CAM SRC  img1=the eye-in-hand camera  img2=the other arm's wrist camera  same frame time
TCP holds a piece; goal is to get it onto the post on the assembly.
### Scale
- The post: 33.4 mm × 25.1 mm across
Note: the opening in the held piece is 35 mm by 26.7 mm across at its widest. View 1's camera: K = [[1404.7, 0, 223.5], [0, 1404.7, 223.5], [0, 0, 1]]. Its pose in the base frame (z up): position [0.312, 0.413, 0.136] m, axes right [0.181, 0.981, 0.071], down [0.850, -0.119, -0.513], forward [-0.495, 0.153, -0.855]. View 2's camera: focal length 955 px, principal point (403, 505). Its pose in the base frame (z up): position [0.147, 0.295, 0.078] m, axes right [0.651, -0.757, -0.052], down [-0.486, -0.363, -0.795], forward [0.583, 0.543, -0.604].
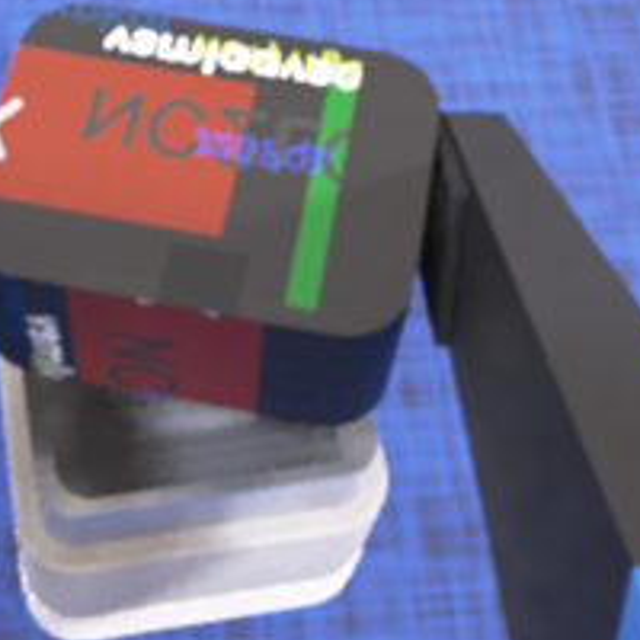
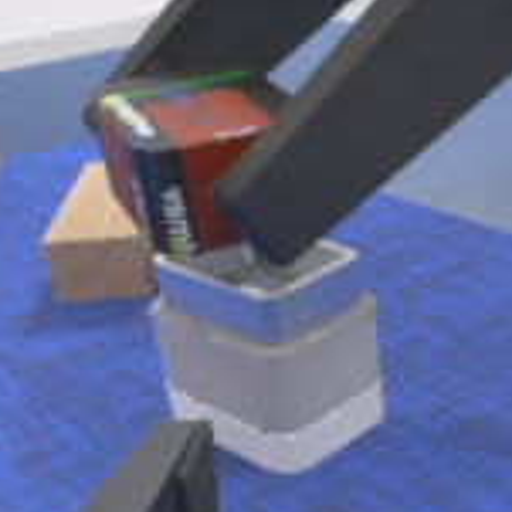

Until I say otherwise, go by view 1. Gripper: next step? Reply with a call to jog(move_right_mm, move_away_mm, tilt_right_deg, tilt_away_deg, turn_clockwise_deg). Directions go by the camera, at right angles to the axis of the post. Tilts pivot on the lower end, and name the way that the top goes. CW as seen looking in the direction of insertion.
jog(0.4, -6.3, 3, -1, -22)
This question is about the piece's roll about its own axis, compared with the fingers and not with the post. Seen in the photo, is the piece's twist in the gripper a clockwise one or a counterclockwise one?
It's a clockwise twist.
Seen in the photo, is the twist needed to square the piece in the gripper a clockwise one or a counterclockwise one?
It's a counterclockwise twist.
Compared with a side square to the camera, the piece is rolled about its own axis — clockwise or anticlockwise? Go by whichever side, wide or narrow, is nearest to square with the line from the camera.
clockwise
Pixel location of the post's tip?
(194, 375)
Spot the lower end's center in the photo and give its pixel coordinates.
(204, 261)
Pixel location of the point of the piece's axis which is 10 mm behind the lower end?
(205, 203)
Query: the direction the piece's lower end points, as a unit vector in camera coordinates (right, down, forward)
[-0.02, 0.54, 0.84]
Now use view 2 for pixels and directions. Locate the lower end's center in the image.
(212, 202)
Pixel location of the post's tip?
(254, 256)
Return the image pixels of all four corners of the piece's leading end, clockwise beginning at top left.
(104, 185), (252, 152), (332, 221), (163, 264)
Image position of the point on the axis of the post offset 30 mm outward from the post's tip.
(227, 85)
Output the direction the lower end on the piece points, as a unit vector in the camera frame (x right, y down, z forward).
[0.04, 0.76, 0.65]
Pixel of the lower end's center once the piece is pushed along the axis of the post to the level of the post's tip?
(223, 266)
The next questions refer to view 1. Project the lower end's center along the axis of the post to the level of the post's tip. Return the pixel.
(197, 319)
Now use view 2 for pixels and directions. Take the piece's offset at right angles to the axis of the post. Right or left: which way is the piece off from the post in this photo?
It's off to the left.
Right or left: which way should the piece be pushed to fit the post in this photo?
It should be pushed to the right.
